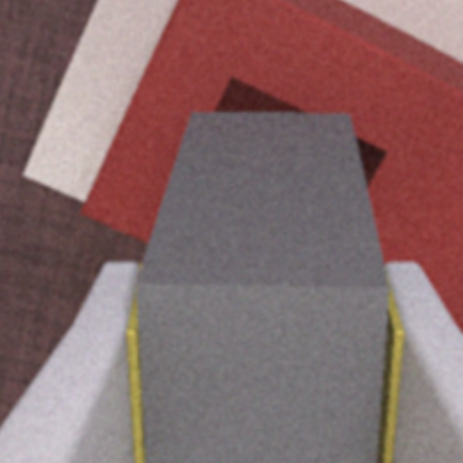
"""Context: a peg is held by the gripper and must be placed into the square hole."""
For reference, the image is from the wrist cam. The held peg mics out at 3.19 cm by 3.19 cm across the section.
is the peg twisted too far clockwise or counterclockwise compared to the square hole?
counterclockwise
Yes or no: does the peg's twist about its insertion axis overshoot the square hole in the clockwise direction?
No
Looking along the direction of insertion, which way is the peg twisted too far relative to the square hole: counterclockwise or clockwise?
counterclockwise
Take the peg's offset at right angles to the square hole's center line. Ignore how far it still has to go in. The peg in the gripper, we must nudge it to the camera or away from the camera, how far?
Away from the camera, 2.0 mm.
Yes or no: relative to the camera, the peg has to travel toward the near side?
No
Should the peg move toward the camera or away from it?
away
